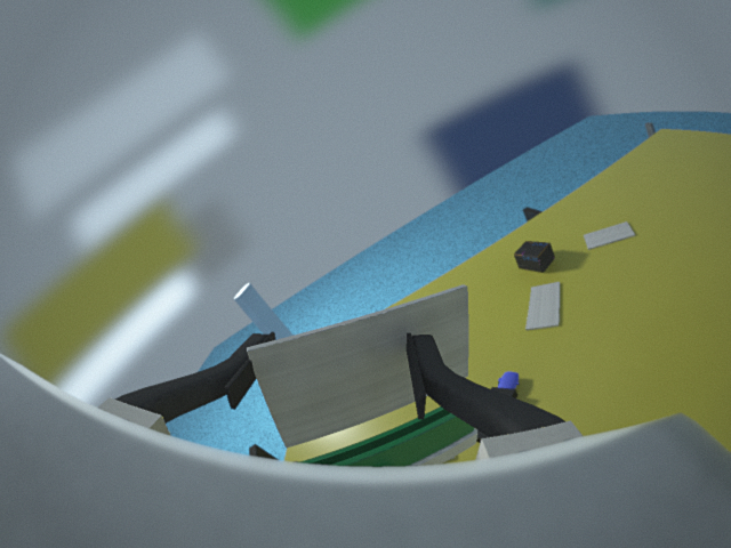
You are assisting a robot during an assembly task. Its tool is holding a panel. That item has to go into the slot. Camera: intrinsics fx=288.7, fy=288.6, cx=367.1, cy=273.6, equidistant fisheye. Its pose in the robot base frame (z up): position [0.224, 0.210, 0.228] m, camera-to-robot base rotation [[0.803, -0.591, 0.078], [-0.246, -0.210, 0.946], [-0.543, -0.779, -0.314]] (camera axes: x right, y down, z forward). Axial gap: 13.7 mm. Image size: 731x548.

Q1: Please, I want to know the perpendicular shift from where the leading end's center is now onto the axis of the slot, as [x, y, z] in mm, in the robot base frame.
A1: [-0.4, 0.4, 0.2]
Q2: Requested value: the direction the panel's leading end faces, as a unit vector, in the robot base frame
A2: [-0.43, 0.00, -0.90]
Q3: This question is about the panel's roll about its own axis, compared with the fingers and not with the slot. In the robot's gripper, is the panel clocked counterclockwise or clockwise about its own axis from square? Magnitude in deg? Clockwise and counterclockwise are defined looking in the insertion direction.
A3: 25° counterclockwise
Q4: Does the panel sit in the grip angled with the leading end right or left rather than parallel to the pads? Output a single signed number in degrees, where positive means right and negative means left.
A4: 7
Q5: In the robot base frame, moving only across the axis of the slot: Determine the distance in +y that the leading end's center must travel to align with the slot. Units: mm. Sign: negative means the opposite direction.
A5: 0.4
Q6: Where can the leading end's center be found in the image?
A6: (385, 412)
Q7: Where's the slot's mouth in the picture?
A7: (387, 439)
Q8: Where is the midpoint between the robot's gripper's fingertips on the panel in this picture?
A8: (339, 342)
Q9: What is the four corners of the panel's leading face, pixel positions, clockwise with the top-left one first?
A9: (286, 443), (462, 374), (466, 377), (288, 448)
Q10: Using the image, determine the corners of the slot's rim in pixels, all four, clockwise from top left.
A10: (293, 468), (462, 399), (467, 403), (295, 475)
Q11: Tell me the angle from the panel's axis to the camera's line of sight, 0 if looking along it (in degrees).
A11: 48
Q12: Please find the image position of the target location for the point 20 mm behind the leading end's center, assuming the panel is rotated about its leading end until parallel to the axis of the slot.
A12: (377, 362)
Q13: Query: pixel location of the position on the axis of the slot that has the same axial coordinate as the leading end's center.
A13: (383, 412)
